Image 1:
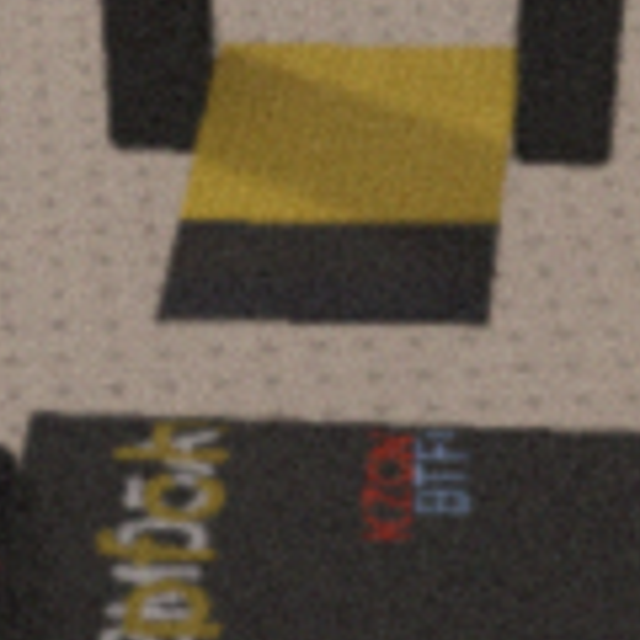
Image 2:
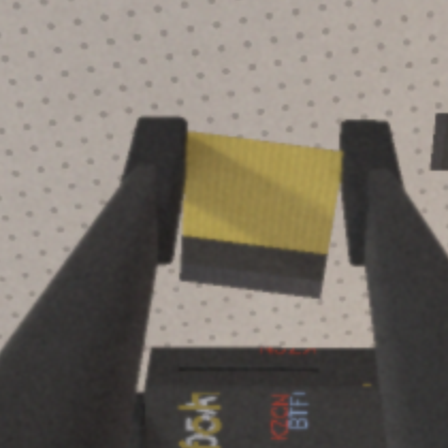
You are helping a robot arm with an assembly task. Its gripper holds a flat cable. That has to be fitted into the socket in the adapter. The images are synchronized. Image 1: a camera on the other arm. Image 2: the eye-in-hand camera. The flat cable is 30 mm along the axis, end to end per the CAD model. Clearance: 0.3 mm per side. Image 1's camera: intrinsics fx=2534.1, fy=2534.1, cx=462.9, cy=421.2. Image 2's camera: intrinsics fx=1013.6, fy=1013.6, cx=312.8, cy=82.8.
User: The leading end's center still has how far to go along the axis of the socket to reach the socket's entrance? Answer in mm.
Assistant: 16.6 mm
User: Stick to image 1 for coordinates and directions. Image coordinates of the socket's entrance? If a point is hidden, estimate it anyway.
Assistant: (307, 473)
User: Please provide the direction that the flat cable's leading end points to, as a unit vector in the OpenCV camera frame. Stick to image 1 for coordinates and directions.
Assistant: [-0.09, 0.73, -0.68]
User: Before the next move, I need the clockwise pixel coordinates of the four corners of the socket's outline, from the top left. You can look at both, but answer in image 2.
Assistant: (179, 365), (318, 366), (319, 370), (178, 369)
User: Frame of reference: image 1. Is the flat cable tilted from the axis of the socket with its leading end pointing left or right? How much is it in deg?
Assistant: left, 4°
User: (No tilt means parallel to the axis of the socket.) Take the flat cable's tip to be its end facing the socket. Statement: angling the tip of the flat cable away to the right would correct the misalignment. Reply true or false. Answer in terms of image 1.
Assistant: true
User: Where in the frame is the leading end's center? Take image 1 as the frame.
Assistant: (321, 321)
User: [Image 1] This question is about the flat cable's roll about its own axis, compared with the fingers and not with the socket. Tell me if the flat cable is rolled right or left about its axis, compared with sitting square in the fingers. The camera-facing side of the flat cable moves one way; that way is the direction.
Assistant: left
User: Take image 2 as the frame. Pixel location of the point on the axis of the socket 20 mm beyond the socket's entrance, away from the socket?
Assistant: (250, 271)
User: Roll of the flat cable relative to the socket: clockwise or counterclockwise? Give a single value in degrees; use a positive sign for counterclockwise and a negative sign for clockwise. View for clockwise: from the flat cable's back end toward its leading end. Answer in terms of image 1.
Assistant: -5
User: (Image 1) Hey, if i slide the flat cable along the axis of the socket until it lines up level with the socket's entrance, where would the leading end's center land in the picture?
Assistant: (307, 474)
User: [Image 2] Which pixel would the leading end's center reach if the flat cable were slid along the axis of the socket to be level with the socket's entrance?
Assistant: (249, 367)
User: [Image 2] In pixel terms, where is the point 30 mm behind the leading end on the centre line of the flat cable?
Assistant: (266, 143)
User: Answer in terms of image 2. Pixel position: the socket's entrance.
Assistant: (249, 368)
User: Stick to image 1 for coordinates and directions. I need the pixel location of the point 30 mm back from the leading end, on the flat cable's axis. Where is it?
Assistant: (369, 49)
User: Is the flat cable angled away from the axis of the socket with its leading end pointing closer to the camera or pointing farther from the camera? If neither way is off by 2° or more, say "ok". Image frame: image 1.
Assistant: farther
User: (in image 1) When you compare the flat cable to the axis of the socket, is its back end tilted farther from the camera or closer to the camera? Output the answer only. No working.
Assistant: closer
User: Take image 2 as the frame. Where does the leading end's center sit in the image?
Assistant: (250, 288)
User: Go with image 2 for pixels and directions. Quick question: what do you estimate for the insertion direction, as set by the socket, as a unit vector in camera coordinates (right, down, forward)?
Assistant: [-0.04, 0.90, 0.42]
